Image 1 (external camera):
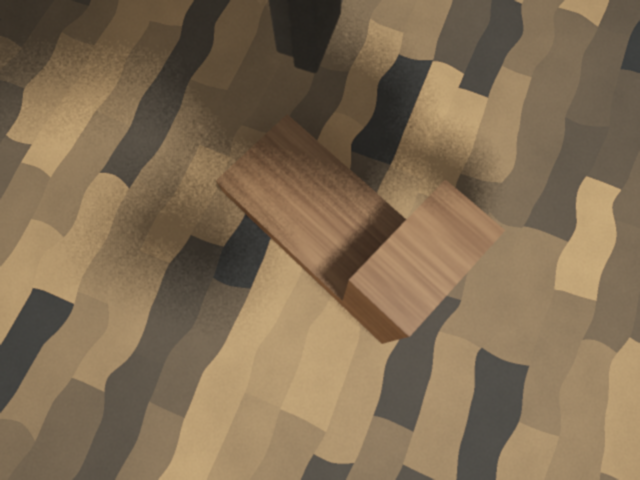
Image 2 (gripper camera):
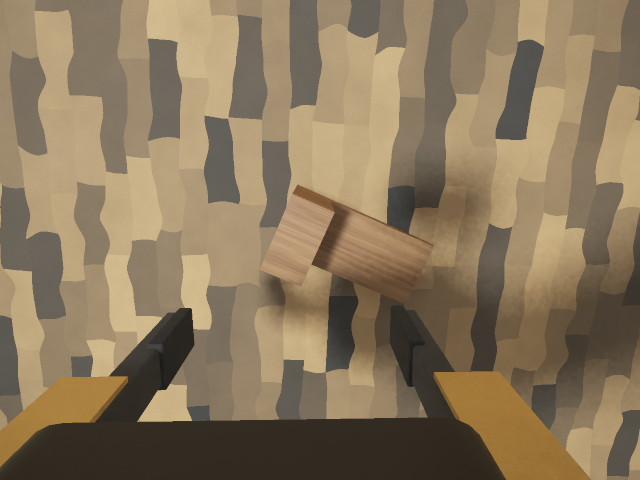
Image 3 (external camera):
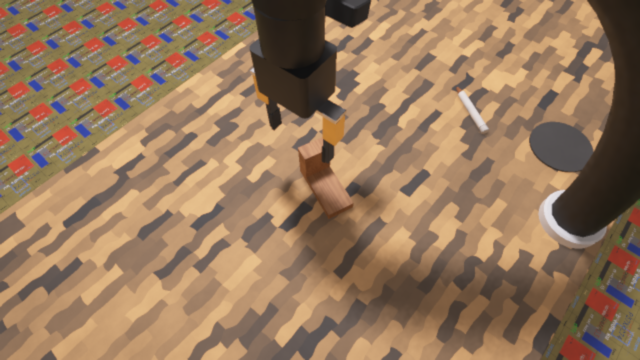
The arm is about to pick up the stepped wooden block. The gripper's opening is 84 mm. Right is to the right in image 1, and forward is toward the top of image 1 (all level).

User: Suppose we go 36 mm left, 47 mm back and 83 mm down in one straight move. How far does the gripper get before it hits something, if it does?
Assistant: All the way
